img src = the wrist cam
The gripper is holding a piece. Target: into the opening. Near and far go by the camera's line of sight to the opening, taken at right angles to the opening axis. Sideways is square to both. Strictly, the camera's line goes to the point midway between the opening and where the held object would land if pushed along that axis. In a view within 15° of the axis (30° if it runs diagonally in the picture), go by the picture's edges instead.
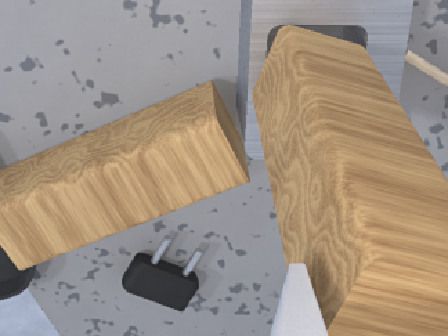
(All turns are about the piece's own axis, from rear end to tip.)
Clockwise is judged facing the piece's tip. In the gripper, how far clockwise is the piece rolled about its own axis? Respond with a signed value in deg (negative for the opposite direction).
-17
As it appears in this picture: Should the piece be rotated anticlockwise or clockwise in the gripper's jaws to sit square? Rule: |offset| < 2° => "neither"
Anticlockwise
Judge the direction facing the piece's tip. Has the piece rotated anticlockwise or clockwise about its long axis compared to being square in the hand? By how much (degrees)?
Anticlockwise, 17°
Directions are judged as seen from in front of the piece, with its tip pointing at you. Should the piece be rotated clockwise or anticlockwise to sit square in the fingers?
Clockwise
